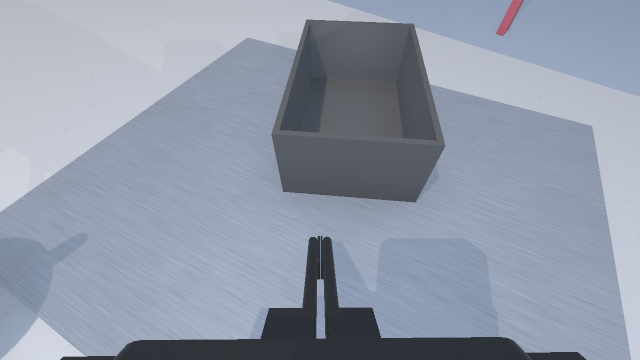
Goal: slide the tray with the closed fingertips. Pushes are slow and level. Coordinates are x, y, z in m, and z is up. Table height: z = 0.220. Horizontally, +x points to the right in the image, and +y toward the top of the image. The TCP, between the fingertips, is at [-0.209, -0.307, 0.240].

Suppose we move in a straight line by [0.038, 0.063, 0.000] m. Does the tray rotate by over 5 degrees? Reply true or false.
true

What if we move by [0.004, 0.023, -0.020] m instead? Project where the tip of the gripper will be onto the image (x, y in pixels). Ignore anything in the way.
[325, 224]

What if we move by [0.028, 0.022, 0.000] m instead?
[363, 210]

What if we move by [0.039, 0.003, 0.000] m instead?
[385, 238]

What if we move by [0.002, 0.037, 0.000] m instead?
[322, 191]

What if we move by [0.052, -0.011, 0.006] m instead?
[415, 258]
